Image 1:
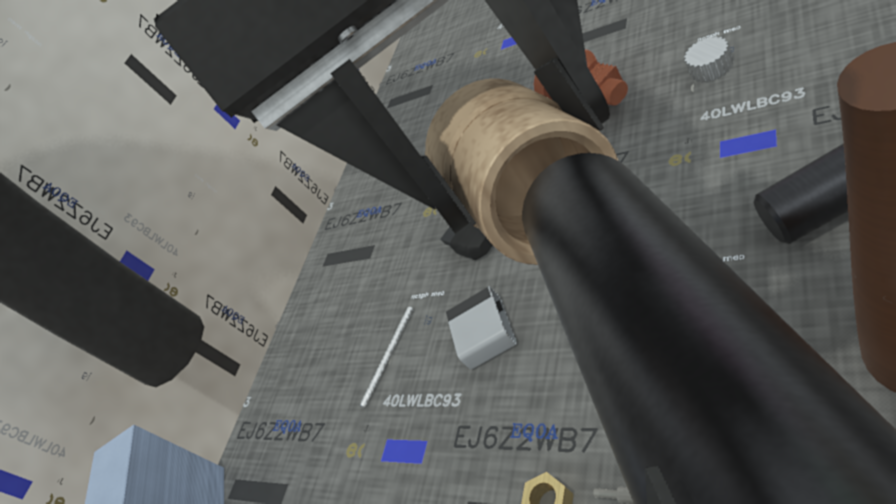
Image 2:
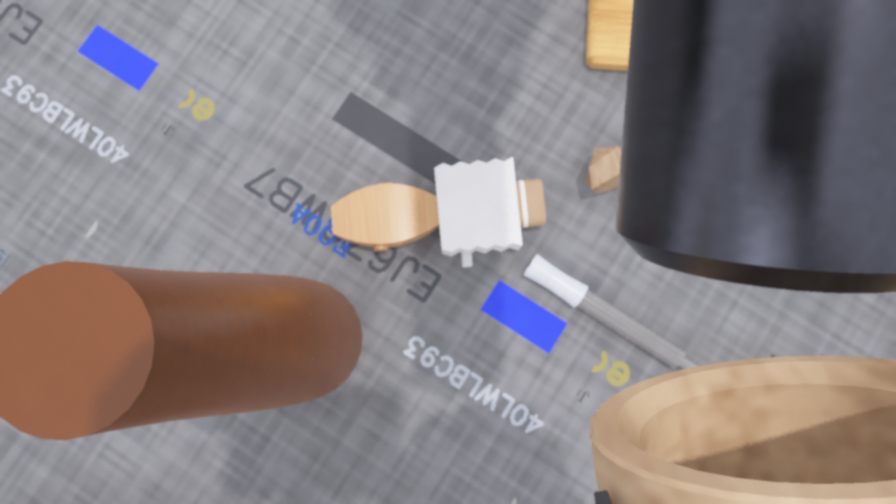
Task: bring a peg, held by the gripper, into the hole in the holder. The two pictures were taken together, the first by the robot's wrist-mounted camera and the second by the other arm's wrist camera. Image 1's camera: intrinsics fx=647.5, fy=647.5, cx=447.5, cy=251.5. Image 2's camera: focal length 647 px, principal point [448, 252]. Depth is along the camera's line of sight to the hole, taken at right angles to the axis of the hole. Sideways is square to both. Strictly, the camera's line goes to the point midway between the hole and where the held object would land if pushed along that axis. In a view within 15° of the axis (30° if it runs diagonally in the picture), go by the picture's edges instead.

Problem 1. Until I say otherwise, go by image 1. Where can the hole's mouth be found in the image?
[552, 195]
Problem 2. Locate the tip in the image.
[580, 208]
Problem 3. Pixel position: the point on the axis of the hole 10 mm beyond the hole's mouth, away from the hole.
[570, 210]
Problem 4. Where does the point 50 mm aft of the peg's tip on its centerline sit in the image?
[654, 321]
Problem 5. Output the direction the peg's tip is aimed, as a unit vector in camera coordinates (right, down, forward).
[-0.04, -0.41, 0.91]
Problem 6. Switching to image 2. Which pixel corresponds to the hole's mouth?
[792, 408]
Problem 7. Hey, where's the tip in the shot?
[767, 259]
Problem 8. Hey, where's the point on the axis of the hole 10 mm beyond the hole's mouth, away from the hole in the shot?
[778, 303]
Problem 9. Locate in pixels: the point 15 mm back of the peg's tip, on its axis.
[789, 88]
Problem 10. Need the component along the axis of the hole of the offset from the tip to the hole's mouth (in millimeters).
14.5 mm
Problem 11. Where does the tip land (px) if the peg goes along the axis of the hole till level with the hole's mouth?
[788, 415]
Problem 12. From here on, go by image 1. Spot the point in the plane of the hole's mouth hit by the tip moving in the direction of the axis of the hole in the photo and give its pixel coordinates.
[553, 188]
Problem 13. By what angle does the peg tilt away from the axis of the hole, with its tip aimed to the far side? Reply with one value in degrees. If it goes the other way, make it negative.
11
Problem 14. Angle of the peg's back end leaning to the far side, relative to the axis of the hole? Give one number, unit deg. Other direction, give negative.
-11
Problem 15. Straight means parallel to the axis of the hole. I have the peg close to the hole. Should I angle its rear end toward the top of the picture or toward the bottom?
Top
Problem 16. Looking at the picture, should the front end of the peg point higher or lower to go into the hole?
lower
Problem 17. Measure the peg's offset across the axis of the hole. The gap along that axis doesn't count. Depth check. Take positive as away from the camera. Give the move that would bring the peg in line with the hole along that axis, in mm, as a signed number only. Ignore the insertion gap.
+1.2
